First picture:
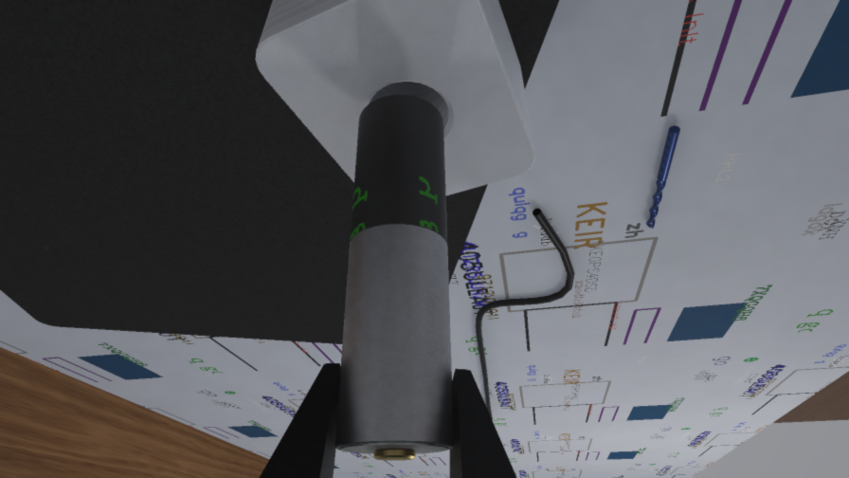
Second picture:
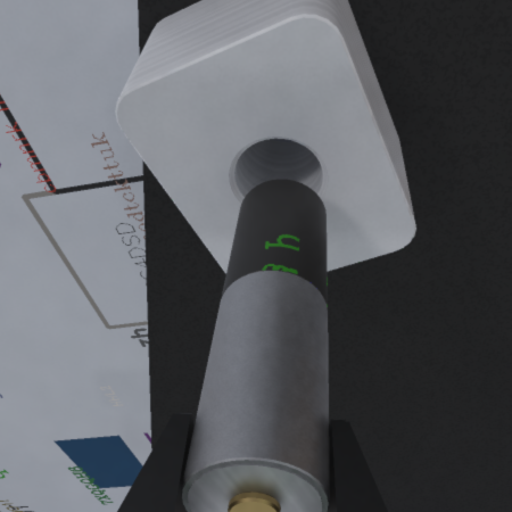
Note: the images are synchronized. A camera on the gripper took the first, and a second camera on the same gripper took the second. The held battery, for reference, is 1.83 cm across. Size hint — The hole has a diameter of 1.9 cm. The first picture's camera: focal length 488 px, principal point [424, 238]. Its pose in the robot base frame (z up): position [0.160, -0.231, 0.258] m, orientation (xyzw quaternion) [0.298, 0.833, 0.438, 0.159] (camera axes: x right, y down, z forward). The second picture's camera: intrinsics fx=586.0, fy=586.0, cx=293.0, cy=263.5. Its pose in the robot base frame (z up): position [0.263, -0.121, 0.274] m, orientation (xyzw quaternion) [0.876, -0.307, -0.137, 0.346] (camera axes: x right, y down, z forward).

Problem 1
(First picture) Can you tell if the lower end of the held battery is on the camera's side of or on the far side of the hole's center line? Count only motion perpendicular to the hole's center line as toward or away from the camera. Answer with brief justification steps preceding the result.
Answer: The first picture: leading end at [401, 124], hole at [408, 118]
The second picture: leading end at [283, 216], hole at [278, 179]
Let g be the gap along the axis, d the offset away from the first picture's camera, and s the offset to the right in the first picture
s ≈ -1.5 mm
In the first picture it looks 1.2 mm out along the axis: 0.67 g + 0.75 d + 0.01 s = 1.2
In the second picture it looks 7.5 mm out along the axis: 0.58 g - 0.81 d + 0.01 s = 7.5
Solving: g = 6.8 mm, d = -4.4 mm
So: Camera's side
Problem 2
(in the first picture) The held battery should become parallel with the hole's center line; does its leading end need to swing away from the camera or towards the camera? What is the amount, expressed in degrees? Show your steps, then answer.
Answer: Leading end at [401, 124]
50 mm back along its center line: [396, 353]
If it were straight, that would be at [391, 341]
The difference has a component of 12.8 px away from the camera
At about 2.34 px/mm, that's 12.8 / 2.34 = 5.5 mm
Its rear end leans asin(5.5 / 50) = 6° that way, so its leading end points towards the camera
So: 6 deg away
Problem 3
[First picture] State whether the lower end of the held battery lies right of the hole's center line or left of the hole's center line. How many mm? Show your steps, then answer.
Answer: Leading end at [401, 124], hole at [408, 118]
Gap along the axis ≈ 6.8 mm
Pushed straight in, it lands at [402, 103]
Its miss has a component of 6.5 px left
Scale that way ≈ 4.38 px/mm
Offset = 6.5 / 4.38 = 1.5 mm
So: 1.5 mm left
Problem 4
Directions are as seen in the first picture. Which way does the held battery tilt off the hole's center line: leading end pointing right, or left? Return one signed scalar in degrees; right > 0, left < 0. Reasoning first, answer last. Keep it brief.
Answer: Leading end at [401, 124]
50 mm back along its center line: [396, 353]
If it were straight, that would be at [391, 341]
The difference has a component of 5.8 px right
At about 6.12 px/mm, that's 5.8 / 6.12 = 0.9 mm
Its rear end leans asin(0.9 / 50) = 1° that way, so its leading end points left
So: -1
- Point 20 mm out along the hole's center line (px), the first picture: [405, 184]
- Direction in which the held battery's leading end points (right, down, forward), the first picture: [-0.01, -0.88, 0.47]
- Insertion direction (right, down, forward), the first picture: [0.01, -0.82, 0.57]
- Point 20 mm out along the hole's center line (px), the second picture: [273, 242]
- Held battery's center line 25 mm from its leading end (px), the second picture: [275, 293]
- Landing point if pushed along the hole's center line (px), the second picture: [284, 196]
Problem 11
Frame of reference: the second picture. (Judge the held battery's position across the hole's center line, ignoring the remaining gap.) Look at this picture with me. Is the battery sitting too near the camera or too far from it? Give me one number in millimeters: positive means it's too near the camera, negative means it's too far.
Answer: -4.4 mm
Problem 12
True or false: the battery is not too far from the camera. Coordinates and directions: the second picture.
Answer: False
